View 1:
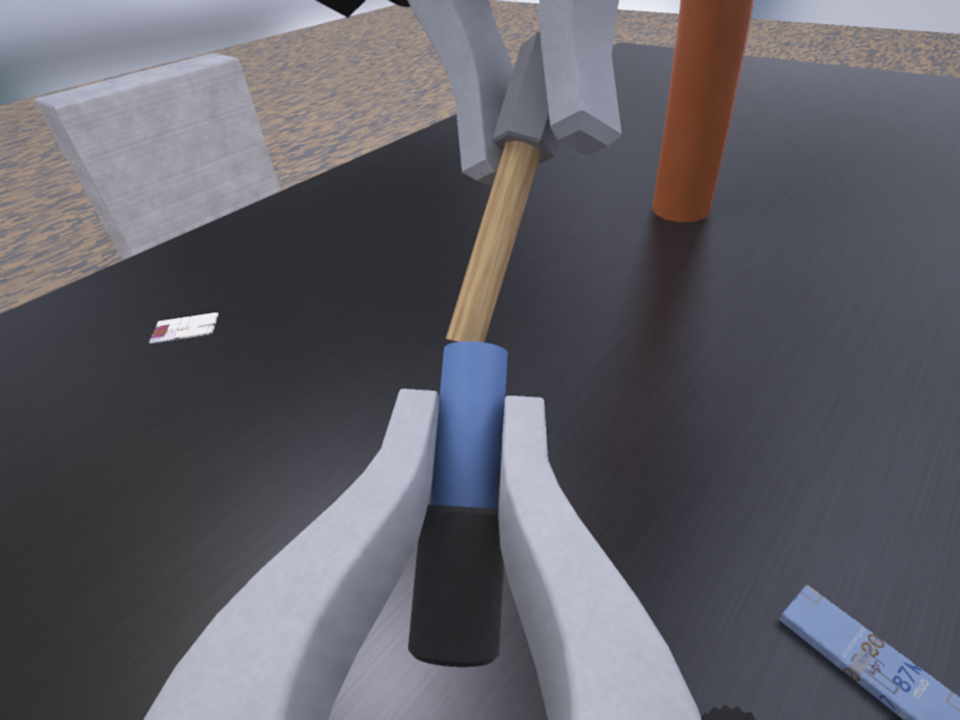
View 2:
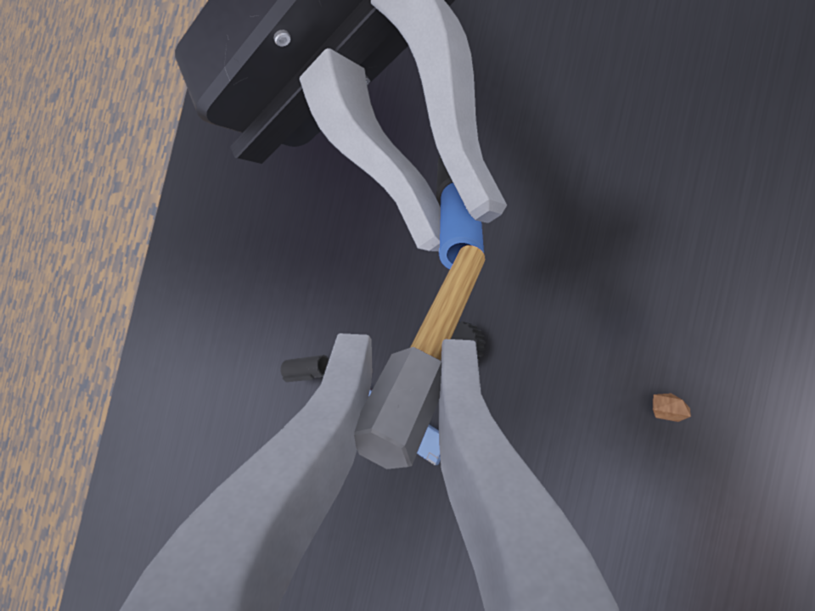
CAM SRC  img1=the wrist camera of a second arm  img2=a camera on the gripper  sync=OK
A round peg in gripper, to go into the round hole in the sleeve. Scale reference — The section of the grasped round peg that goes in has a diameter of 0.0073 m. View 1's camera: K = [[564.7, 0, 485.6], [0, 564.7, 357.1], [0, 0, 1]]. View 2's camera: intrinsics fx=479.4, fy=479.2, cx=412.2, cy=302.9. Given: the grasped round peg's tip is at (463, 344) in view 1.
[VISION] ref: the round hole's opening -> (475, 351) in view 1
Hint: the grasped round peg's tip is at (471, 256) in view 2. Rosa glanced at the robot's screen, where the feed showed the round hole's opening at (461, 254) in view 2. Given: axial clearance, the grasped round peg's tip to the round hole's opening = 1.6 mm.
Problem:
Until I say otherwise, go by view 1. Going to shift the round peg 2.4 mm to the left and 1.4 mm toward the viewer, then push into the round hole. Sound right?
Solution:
No. That move goes the wrong way. Tilt the round peg's rear end 12° to the left and 13° away from the viewer, pivoting on its leading end. Shift the round peg 2.4 mm to the right and 1.4 mm toward the viewer. Then push it straight in.

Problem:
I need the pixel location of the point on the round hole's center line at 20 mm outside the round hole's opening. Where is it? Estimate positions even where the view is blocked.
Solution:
(482, 255)

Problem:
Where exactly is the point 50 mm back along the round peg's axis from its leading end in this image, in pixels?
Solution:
(536, 105)

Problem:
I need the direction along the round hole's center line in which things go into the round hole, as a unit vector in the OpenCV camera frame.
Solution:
[-0.07, 0.96, -0.28]

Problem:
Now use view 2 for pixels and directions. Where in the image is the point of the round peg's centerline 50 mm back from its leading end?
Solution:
(402, 402)

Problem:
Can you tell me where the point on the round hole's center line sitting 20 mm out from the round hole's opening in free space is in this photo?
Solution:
(462, 305)

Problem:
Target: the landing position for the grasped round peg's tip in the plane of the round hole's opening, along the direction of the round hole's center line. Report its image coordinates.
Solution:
(471, 253)

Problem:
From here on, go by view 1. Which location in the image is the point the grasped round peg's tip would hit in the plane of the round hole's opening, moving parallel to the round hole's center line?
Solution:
(463, 352)

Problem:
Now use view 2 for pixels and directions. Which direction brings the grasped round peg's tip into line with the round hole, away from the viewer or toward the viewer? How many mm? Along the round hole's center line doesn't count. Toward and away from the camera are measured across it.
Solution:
away, 0.4 mm

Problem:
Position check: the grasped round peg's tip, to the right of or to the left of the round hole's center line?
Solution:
right

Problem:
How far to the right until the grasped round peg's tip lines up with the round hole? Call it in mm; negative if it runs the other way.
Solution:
-2.7
